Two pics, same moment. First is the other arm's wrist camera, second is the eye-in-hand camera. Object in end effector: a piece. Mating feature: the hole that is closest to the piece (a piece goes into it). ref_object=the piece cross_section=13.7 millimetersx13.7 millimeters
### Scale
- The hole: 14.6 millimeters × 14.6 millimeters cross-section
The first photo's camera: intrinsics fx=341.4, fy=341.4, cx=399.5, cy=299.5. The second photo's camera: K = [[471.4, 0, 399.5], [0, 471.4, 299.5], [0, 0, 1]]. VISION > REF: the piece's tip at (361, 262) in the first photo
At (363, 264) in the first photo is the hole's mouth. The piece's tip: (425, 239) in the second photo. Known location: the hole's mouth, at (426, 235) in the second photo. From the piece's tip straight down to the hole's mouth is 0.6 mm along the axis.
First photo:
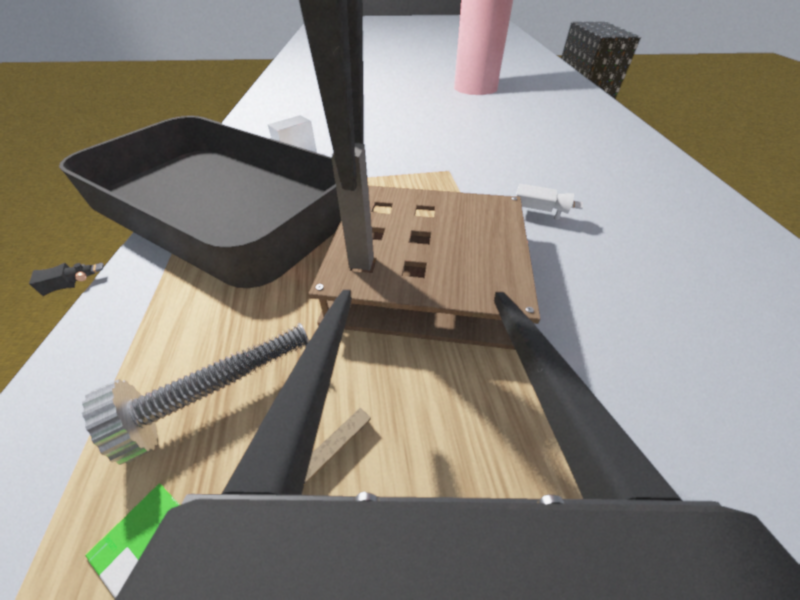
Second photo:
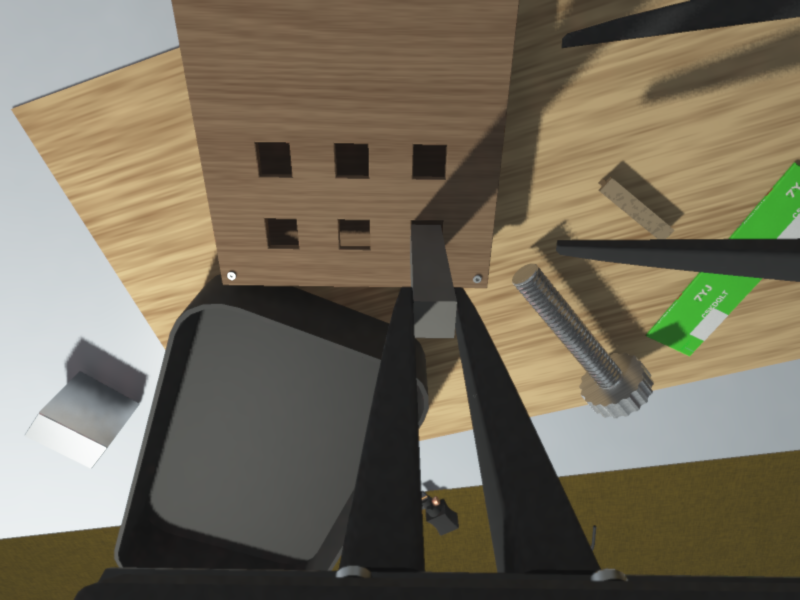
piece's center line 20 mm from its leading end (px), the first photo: (358, 237)
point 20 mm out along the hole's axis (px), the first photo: (360, 239)
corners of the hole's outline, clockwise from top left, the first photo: (355, 255), (376, 257), (372, 272), (349, 270)
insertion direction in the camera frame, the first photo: [0.00, 0.67, 0.74]
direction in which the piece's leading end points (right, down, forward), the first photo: [0.00, 0.67, 0.74]
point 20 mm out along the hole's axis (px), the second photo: (428, 252)
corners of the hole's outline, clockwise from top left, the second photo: (411, 220), (443, 220), (441, 250), (410, 250)
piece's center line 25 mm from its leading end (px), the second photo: (427, 260)
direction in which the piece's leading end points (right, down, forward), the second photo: [0.01, -0.47, 0.88]
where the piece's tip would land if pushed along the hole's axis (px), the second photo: (424, 238)
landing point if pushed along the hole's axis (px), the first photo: (361, 263)
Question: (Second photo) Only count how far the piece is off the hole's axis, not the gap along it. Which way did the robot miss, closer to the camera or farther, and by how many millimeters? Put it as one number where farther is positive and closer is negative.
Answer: +1.3 mm
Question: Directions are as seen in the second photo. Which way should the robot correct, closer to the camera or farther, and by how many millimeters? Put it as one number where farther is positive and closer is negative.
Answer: -1.3 mm
